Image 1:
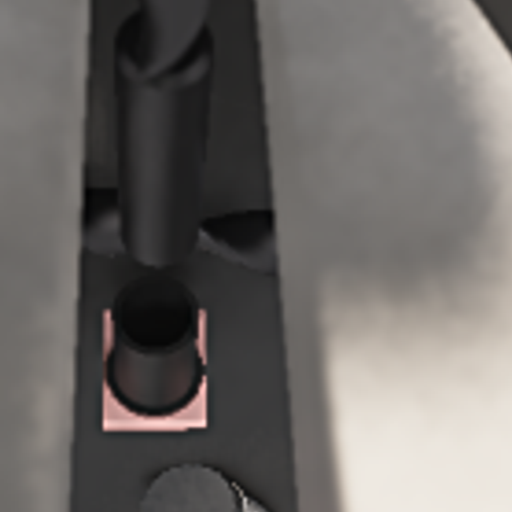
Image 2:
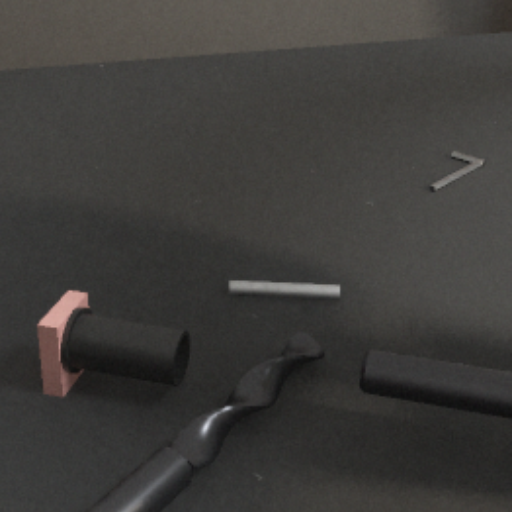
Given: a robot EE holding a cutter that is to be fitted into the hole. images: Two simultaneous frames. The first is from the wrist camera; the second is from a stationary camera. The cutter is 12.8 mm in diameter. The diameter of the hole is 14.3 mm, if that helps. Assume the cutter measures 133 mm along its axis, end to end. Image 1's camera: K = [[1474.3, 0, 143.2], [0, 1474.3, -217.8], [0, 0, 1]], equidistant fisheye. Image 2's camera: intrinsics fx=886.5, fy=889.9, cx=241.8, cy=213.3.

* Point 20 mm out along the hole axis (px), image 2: (243, 369)
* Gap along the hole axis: 56.2 mm
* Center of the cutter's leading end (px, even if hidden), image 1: (159, 233)
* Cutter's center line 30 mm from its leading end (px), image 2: (466, 387)
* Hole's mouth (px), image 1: (155, 314)
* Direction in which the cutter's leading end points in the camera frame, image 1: [0.00, 0.66, 0.75]
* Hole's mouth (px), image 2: (181, 358)
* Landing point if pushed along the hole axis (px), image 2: (181, 339)
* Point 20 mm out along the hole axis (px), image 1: (156, 277)
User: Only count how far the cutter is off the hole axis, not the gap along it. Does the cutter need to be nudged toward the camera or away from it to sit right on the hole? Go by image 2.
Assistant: Away from it
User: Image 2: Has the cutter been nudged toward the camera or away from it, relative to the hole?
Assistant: Toward it
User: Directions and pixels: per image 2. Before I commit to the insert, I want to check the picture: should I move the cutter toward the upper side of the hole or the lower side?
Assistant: Move it toward the lower side in the picture.
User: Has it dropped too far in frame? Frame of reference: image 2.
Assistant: No
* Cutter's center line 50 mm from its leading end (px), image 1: (163, 80)
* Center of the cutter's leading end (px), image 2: (362, 370)
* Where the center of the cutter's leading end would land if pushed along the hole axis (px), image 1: (156, 348)
